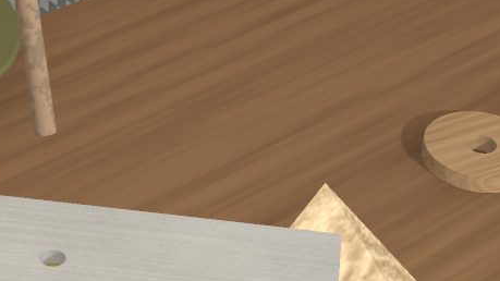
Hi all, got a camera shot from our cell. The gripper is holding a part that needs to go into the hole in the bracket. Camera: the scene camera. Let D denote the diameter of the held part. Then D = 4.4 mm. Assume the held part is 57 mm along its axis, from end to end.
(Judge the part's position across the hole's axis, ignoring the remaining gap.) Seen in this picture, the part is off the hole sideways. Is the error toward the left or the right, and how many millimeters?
Toward the left, 1.3 mm
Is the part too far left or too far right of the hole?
left
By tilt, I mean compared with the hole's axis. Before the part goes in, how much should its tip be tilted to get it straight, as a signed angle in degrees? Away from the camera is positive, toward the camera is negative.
+19.7°
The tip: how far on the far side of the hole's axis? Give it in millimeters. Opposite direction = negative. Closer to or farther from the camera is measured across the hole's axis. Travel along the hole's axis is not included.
1.1
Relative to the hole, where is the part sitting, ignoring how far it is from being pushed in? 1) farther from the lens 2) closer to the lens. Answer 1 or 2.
1
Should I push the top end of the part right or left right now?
Right
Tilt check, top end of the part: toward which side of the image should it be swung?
Right
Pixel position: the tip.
(45, 132)
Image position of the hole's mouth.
(52, 258)
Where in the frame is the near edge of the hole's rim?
(52, 266)
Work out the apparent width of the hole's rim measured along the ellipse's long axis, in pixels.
26 px
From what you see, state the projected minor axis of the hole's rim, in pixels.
17 px
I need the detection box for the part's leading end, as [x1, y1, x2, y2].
[34, 129, 56, 136]
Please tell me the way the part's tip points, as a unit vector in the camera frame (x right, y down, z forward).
[0.11, 0.92, 0.38]
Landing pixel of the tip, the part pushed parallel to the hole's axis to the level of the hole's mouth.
(46, 254)
